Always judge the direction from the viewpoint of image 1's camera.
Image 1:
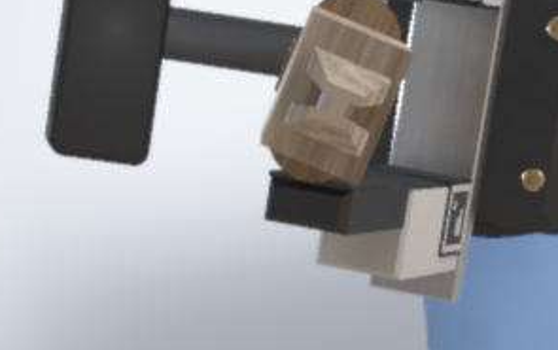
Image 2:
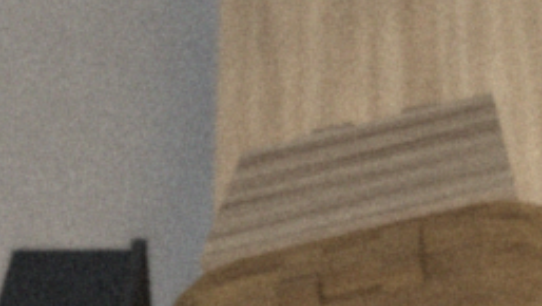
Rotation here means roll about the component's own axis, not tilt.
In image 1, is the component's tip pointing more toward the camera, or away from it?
Toward
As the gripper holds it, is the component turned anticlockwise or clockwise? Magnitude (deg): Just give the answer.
14° clockwise
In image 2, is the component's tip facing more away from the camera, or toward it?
Away
